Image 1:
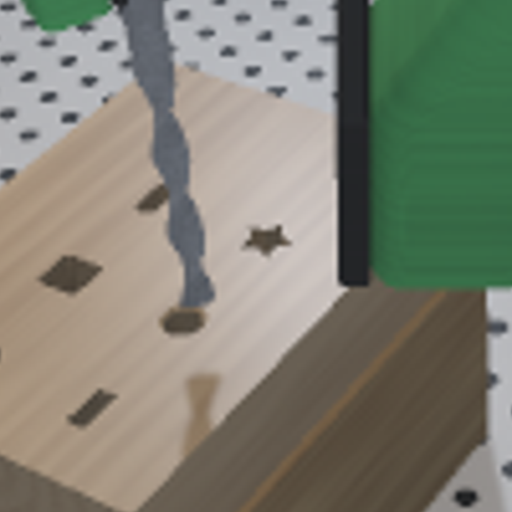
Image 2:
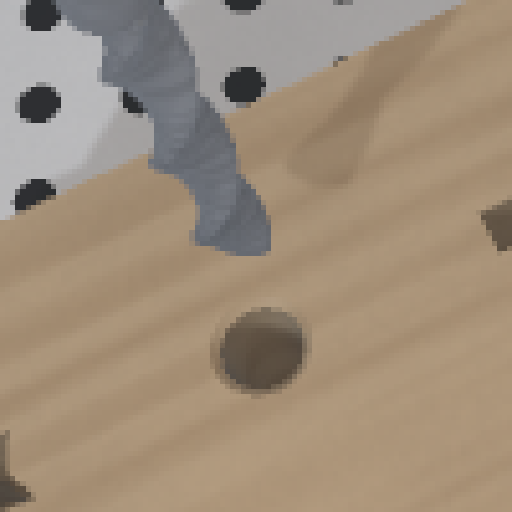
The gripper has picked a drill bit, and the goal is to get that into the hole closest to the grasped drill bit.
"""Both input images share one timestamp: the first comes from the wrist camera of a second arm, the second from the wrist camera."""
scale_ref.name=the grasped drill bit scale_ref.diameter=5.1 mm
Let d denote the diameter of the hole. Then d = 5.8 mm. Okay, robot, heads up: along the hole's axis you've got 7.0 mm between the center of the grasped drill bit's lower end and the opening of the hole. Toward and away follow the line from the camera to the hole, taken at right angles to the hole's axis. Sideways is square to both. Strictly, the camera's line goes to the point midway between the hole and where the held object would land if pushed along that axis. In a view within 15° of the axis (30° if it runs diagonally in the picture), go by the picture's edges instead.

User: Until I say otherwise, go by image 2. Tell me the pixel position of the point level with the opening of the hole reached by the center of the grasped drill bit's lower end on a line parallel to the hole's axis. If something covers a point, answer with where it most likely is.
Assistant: [256, 273]
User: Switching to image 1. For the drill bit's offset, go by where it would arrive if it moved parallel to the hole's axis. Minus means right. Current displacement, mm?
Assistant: -2.5 mm
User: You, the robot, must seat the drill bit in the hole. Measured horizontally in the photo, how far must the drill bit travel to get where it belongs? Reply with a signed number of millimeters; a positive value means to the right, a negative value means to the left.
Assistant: -2.5 mm
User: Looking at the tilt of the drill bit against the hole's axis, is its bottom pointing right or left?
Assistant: Right
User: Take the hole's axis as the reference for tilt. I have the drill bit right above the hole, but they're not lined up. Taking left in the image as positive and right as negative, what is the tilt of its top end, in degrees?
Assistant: 1.7°
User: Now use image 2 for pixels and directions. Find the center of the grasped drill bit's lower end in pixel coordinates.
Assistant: [235, 238]
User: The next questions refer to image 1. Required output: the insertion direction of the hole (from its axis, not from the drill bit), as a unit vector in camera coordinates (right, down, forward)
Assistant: [0.06, 0.75, 0.65]
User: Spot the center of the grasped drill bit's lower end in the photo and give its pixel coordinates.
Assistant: [198, 301]
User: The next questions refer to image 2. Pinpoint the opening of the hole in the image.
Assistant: [261, 345]
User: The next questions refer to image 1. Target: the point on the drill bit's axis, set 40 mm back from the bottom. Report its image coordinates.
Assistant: [151, 59]
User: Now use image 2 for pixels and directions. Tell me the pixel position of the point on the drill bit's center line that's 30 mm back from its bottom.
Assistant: [138, 50]
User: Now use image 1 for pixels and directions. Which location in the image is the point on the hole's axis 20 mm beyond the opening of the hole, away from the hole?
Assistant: [165, 209]
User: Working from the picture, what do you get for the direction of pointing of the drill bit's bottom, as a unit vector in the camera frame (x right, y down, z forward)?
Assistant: [0.09, 0.75, 0.66]
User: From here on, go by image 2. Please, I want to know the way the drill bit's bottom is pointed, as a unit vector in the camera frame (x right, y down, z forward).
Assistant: [0.00, 0.43, 0.90]
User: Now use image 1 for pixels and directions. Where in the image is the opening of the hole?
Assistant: [183, 320]
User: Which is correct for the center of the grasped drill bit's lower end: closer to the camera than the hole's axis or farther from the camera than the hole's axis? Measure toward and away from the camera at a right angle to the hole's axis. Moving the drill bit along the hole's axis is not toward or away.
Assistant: Closer
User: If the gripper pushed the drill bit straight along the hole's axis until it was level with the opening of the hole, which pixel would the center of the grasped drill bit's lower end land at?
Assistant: [203, 338]
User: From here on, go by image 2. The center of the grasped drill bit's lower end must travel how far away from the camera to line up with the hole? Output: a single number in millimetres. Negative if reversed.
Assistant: -4.7
